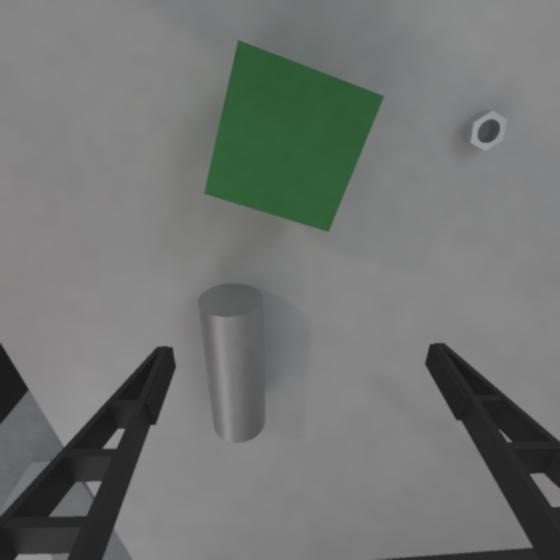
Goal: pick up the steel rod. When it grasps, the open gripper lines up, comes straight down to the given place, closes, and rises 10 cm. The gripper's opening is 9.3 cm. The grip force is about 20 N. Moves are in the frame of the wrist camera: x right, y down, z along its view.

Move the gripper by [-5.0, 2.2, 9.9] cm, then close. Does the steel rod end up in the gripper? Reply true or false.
true

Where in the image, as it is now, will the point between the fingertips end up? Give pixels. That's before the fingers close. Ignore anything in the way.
[215, 356]
